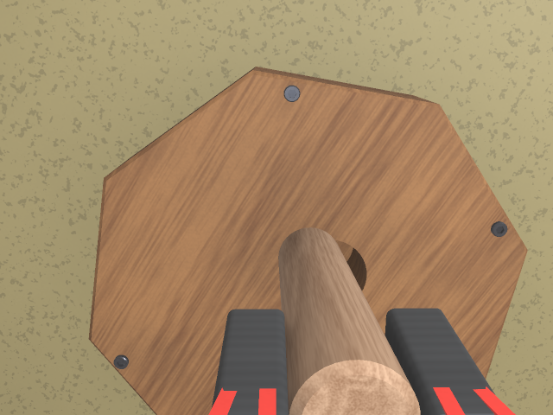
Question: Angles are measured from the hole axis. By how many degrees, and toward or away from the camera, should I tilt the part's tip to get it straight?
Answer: 6 degrees, toward the camera.
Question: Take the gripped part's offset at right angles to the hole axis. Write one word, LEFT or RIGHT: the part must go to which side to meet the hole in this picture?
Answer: RIGHT
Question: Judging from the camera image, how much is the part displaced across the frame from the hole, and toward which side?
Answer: 5 mm toward the left
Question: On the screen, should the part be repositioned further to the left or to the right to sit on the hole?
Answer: It should be repositioned further to the right.
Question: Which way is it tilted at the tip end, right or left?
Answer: left
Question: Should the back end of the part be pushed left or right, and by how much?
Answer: Left, 2°
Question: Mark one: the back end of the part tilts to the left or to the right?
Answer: right
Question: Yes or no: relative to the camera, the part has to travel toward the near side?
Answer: No
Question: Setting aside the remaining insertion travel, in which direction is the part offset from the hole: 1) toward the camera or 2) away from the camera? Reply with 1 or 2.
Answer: 1
